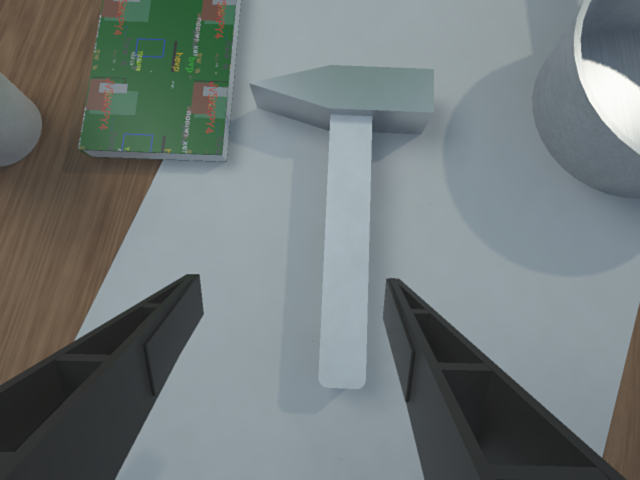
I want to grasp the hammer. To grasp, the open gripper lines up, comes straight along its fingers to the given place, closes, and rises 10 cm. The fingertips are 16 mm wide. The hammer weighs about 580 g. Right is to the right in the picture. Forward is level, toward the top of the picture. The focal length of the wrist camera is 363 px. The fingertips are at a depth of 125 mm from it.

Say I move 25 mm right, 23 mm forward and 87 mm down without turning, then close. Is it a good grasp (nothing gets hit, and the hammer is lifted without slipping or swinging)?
No

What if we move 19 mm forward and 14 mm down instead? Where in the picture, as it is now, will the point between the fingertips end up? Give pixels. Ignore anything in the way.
(296, 247)

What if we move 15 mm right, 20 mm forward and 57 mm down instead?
(332, 258)

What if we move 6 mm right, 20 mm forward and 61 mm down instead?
(314, 259)

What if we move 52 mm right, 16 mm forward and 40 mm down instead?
(412, 262)

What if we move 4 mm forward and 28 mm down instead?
(298, 288)

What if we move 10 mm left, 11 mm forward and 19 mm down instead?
(271, 268)

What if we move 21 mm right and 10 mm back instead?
(354, 326)
